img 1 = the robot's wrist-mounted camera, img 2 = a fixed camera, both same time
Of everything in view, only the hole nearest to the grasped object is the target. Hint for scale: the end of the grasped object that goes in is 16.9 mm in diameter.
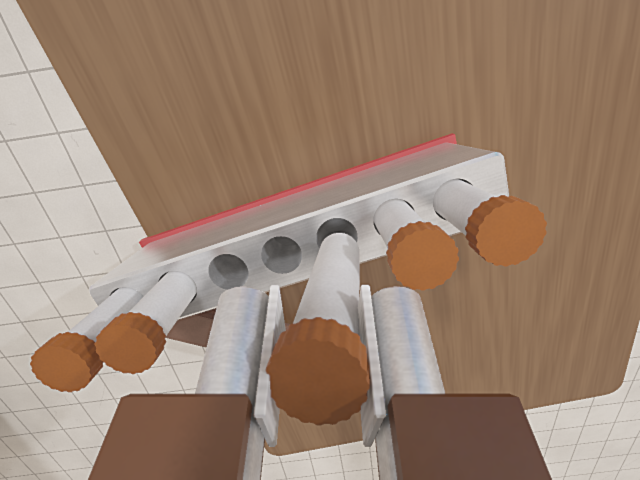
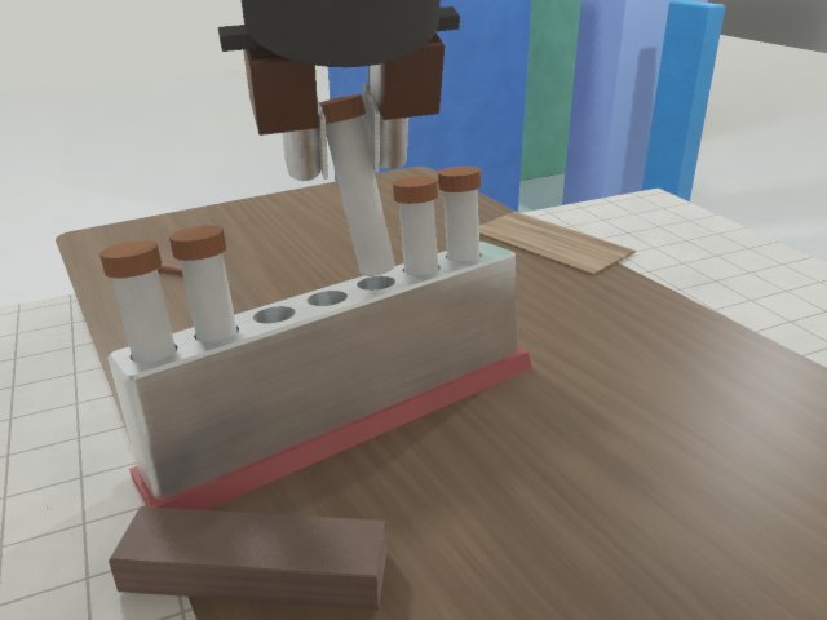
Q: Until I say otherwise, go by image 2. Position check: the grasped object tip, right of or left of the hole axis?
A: right
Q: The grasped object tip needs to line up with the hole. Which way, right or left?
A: left
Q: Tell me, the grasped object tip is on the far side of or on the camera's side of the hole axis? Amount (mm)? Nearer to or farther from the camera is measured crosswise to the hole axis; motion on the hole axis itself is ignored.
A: camera's side, 3.1 mm
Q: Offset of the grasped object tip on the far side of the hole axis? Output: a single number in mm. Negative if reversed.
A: -3.1
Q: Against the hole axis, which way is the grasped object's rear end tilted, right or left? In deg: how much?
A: left, 7°
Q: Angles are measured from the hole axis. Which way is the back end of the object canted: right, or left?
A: It's canted left.
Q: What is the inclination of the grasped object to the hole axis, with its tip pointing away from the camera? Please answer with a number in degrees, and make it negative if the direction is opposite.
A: -1
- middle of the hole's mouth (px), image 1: [336, 237]
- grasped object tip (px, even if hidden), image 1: [339, 251]
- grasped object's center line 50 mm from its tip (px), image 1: [329, 310]
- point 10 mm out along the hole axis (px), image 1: [338, 246]
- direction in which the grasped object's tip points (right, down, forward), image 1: [0.12, -0.30, 0.95]
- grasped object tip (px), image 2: [378, 270]
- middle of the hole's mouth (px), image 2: [376, 283]
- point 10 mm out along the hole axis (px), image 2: [374, 263]
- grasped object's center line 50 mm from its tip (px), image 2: [353, 165]
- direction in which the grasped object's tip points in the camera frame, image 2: [0.20, 0.91, 0.37]
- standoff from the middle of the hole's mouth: 7.5 mm
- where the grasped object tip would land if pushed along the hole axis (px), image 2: [379, 284]
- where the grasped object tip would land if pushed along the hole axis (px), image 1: [338, 244]
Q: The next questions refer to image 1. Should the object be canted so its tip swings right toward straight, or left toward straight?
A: Left
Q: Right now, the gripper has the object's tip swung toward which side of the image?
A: Right
